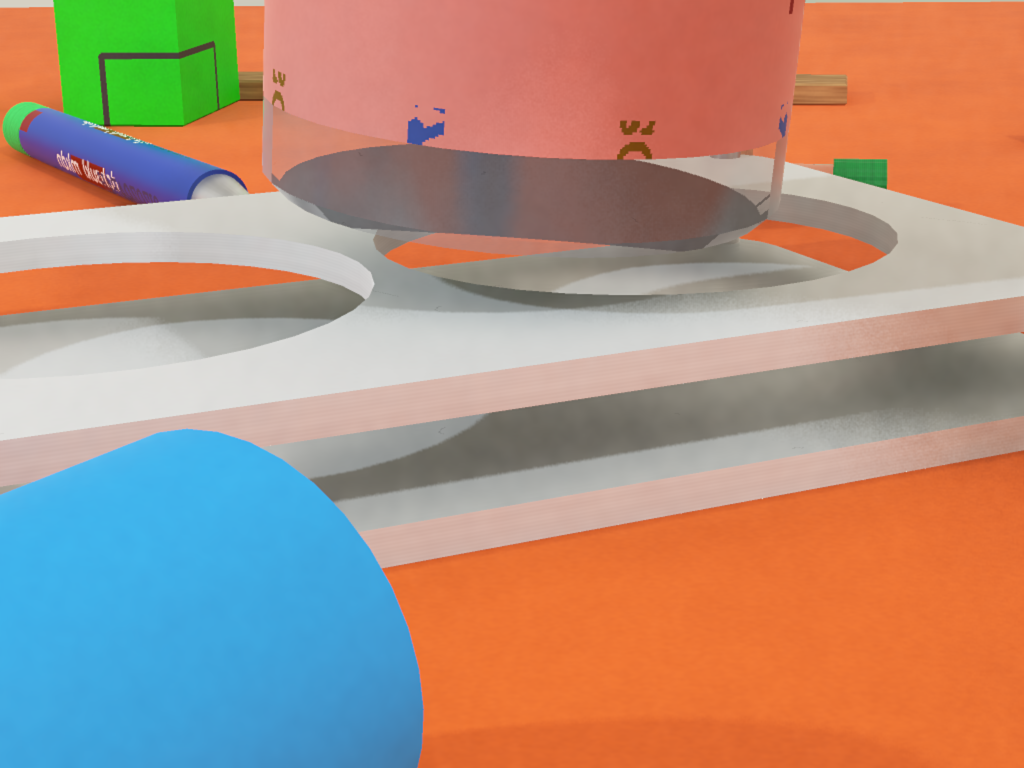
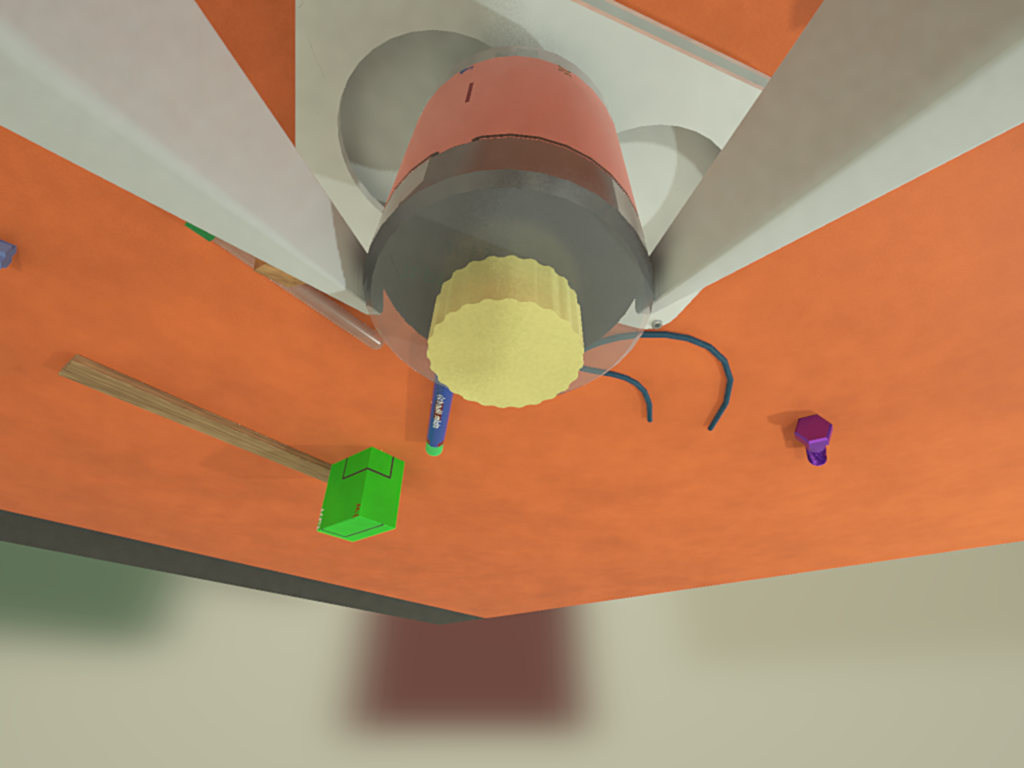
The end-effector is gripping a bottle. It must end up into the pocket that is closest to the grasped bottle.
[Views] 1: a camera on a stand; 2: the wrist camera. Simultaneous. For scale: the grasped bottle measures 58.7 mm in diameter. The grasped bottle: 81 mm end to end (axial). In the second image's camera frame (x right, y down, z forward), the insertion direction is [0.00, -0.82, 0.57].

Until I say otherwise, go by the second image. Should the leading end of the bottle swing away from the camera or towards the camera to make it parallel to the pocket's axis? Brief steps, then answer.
Leading end at [515, 161]
50 mm back along its center line: [510, 261]
If it were straight, that would be at [517, 276]
The difference has a component of 14.1 px towards the camera
At about 3.36 px/mm, that's 14.1 / 3.36 = 4.2 mm
Its back end leans asin(4.2 / 50) = 5° that way, so its leading end points away from the camera
So: Towards

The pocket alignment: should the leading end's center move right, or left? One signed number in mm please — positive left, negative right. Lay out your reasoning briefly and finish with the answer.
Leading end at [515, 161], pocket at [446, 153]
Gap along the axis ≈ 8.3 mm
Pushed straight in, it lands at [515, 146]
Its miss has a component of 69.0 px right
Scale that way ≈ 3.26 px/mm
Offset = 69.0 / 3.26 = 21.2 mm
So: 21.2

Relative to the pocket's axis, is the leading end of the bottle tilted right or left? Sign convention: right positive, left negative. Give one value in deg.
2

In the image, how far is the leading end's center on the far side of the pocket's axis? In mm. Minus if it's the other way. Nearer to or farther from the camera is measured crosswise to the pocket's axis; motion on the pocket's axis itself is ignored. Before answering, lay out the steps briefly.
The second image: leading end at [515, 161], pocket at [446, 153]
The first image: leading end at [520, 193], pocket at [632, 231]
Let g be the gap along the axis, d the offset away from the second image's camera, and s the offset to the right in the second image
s ≈ 21.2 mm
In the second image it looks -2.4 mm out along the axis: 0.49 g + 0.86 d - 0.11 s = -2.4
In the first image it looks 4.4 mm out along the axis: 0.98 g + 0.16 d - 0.14 s = 4.4
Solving: g = 8.3 mm, d = -4.8 mm
So: -4.8
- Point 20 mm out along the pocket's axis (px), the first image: [633, 70]
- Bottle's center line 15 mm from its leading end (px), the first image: [529, 61]
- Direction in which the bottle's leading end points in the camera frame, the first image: [-0.07, 0.94, 0.33]
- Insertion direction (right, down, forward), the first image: [0.02, 0.96, 0.30]
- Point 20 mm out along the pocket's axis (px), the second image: [440, 191]
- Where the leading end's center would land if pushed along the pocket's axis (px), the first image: [521, 263]
